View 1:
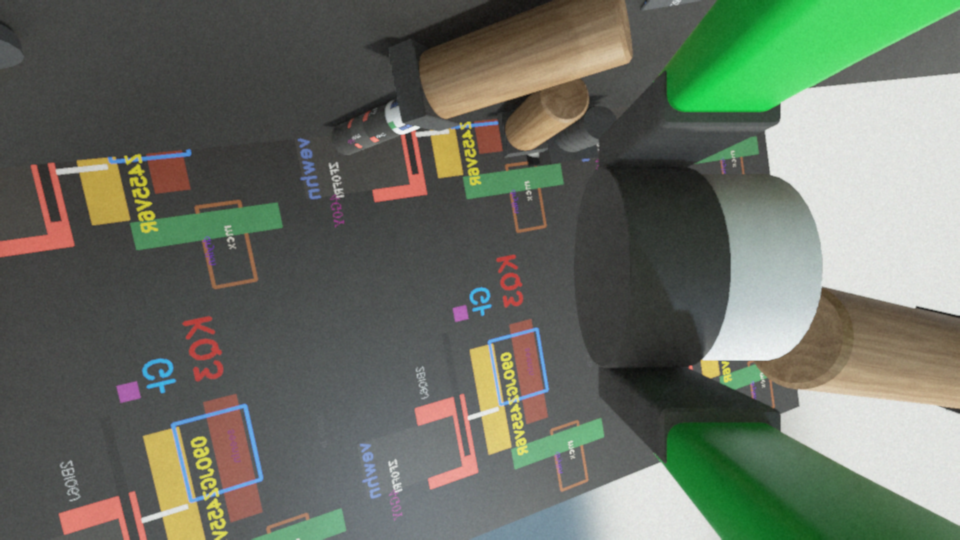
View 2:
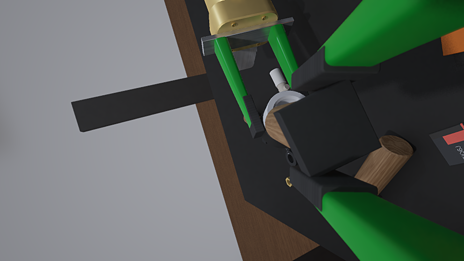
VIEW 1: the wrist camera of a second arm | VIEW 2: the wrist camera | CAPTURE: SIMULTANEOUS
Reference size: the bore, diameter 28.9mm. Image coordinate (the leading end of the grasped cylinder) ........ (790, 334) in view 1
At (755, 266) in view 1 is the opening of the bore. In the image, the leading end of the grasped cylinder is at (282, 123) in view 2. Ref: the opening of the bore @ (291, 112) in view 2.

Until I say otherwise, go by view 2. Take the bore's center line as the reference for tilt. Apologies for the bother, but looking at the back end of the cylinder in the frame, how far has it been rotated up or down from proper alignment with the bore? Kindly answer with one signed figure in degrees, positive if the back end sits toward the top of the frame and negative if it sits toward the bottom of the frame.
-22°

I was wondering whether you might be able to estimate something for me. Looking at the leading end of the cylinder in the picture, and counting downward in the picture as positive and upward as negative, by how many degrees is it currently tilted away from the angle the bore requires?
-22°
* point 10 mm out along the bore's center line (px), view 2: (294, 107)
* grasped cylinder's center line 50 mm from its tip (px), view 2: (301, 125)
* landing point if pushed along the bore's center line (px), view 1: (727, 334)
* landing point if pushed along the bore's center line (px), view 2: (277, 130)

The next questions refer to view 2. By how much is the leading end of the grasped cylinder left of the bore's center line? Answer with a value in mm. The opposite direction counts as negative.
13

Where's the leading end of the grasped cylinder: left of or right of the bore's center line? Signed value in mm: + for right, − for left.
-13
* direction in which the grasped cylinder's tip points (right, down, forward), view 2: [0.03, -0.05, 1.00]
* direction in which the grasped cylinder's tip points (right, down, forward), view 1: [-0.92, -0.17, -0.35]
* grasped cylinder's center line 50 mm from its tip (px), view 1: (904, 354)
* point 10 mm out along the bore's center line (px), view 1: (796, 266)

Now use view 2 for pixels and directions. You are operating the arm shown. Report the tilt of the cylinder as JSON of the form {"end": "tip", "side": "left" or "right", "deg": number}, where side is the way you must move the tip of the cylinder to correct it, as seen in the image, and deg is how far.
{"end": "tip", "side": "left", "deg": 4}

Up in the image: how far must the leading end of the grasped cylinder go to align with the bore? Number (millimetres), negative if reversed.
17

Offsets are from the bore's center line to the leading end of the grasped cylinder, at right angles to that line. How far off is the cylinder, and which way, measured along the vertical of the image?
17 mm toward the bottom

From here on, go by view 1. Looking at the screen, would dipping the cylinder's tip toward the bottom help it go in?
Yes

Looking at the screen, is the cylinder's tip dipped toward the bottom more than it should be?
No
